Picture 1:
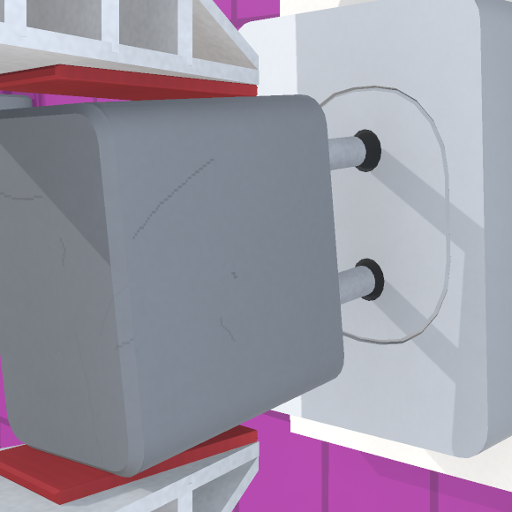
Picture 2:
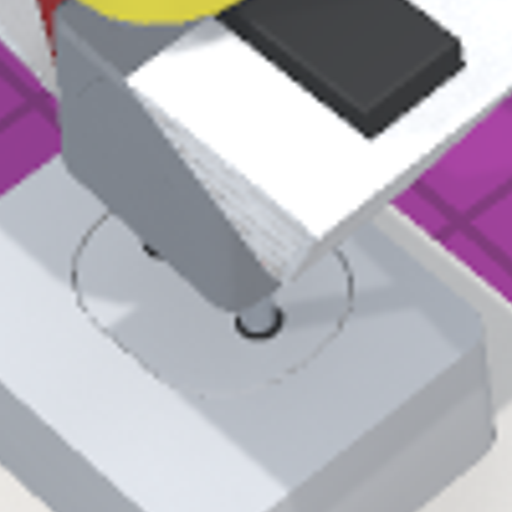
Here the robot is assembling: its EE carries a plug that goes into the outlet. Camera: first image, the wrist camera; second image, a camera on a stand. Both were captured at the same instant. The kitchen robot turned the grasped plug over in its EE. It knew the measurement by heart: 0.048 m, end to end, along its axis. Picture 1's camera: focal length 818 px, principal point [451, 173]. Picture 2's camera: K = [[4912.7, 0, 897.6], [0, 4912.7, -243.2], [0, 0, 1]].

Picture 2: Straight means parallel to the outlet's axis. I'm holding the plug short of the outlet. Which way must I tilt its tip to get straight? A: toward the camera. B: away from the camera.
A

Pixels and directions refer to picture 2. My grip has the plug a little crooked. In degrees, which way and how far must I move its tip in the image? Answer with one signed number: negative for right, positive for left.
-5°
